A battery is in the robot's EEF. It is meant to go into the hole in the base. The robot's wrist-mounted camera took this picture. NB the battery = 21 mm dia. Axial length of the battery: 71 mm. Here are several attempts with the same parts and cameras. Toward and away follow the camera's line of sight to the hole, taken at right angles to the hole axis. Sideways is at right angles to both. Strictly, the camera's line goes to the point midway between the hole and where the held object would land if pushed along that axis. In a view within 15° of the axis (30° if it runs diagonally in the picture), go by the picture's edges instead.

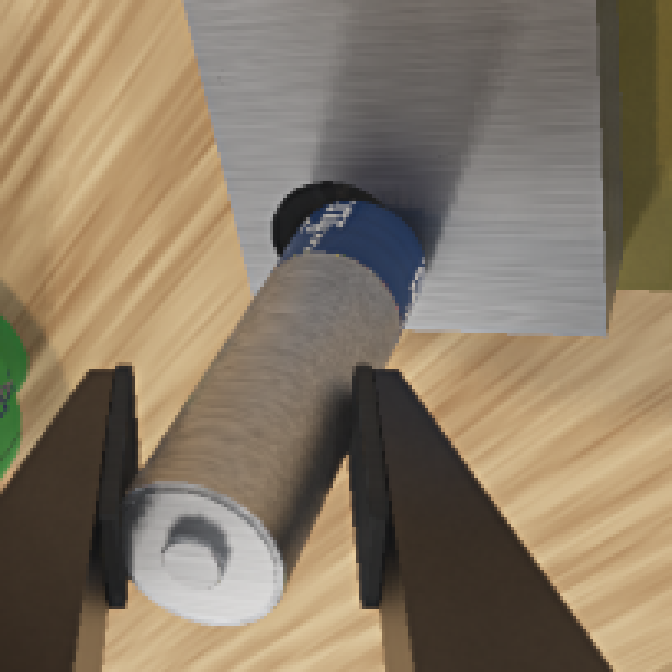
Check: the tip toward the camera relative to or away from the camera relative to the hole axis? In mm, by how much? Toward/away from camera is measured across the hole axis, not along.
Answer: Away, 0.7 mm

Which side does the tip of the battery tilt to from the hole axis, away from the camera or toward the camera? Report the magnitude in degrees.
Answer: Away, 5°

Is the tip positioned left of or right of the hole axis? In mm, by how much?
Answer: Right, 4.4 mm

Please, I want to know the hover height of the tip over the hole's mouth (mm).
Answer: 1.0 mm

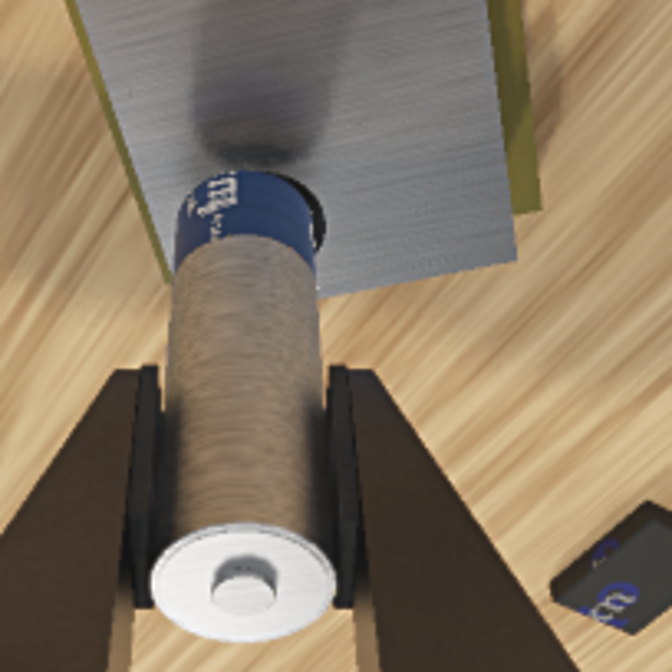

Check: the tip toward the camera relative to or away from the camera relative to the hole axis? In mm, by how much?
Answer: Toward, 5.8 mm

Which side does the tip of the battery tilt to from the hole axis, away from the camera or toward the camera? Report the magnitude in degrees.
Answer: Toward, 1°

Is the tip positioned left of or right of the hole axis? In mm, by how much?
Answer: Left, 2.4 mm

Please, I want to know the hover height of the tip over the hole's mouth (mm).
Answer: 8.2 mm

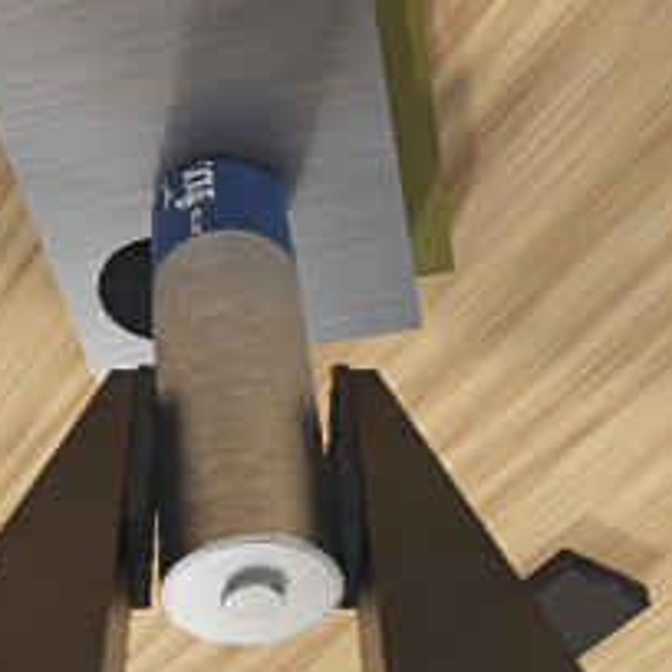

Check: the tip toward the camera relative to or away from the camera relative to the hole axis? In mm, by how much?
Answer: Toward, 16.0 mm

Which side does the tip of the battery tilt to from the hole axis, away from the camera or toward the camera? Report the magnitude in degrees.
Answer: Toward, 3°

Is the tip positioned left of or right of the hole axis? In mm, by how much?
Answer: Right, 8.1 mm

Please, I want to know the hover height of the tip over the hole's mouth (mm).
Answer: 1.1 mm

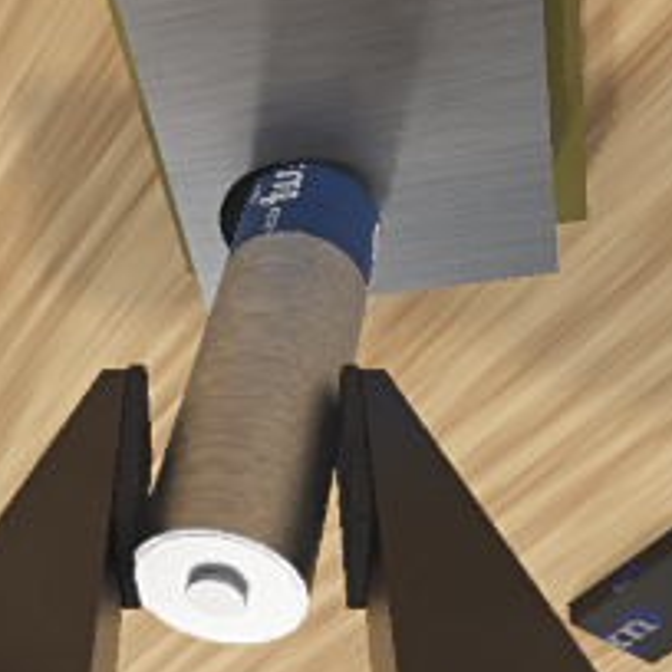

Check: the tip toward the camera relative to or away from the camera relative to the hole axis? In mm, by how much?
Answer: Toward, 1.5 mm

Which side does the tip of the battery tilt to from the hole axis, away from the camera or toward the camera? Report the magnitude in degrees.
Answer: Toward, 3°

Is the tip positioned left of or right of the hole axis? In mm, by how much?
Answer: Right, 3.6 mm

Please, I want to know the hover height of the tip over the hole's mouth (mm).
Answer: 1.4 mm

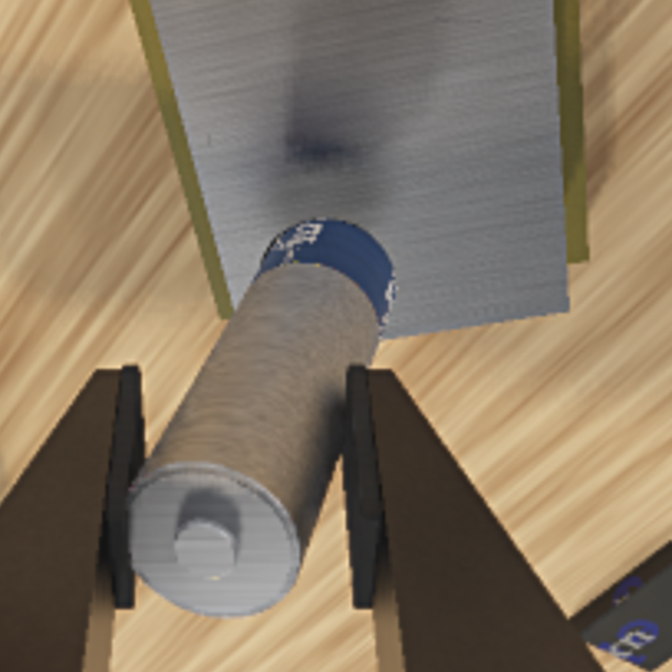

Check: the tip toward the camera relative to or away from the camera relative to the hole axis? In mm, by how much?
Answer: Toward, 6.8 mm

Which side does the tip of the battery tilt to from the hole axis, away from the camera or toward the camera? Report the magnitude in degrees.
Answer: Away, 12°

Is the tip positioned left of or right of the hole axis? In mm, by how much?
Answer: Right, 1.0 mm

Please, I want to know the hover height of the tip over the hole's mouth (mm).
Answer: 11.9 mm

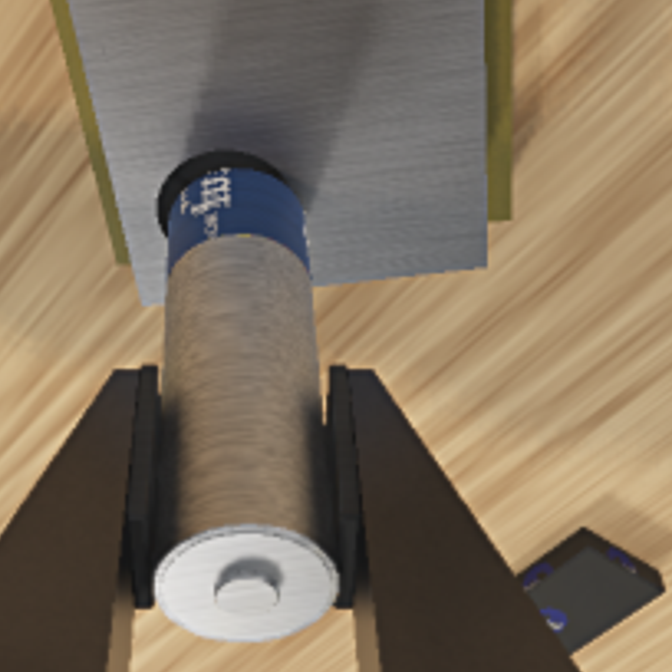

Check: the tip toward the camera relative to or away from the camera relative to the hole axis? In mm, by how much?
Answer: Away, 1.2 mm

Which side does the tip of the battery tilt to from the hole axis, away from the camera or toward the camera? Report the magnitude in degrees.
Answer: Toward, 1°

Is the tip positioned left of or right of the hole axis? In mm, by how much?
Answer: Right, 1.8 mm

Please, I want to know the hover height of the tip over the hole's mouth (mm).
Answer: 2.4 mm

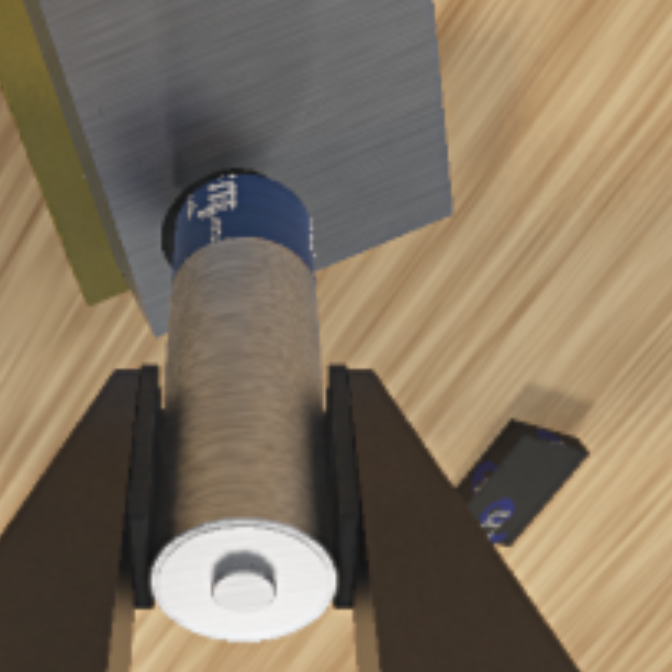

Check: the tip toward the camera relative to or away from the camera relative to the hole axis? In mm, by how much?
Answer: Toward, 3.5 mm

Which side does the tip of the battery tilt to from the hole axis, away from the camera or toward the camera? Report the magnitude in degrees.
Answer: Away, 11°

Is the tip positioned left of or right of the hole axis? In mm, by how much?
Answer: Right, 2.2 mm

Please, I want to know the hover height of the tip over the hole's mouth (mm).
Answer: 7.8 mm

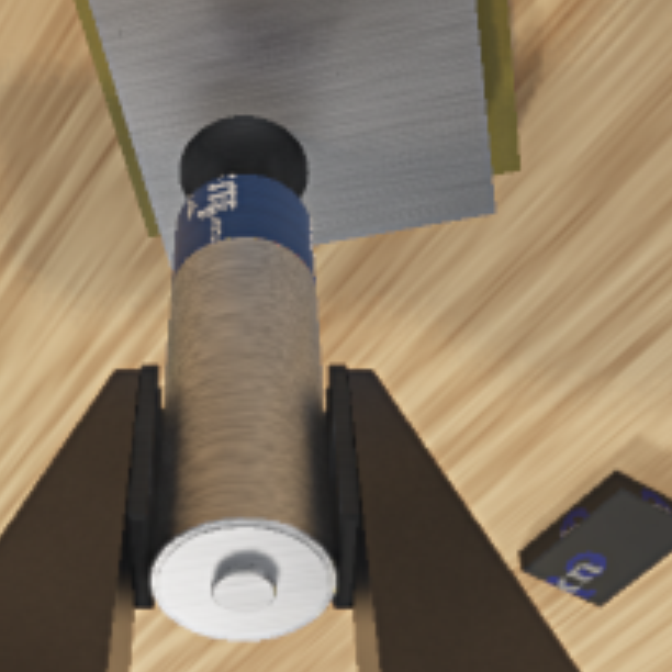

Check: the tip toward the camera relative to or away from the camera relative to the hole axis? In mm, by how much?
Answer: 0.0 mm

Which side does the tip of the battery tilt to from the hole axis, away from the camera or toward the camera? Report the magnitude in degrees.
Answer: 0°

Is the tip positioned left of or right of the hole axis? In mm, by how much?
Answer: 0.0 mm

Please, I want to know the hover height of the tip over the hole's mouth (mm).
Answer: 17.0 mm
